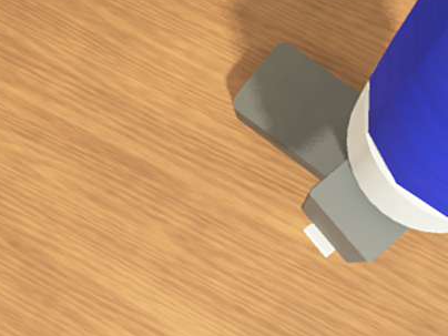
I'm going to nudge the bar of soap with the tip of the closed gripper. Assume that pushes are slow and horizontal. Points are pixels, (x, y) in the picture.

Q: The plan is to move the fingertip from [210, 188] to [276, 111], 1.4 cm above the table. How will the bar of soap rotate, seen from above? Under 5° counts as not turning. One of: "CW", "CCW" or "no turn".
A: CW
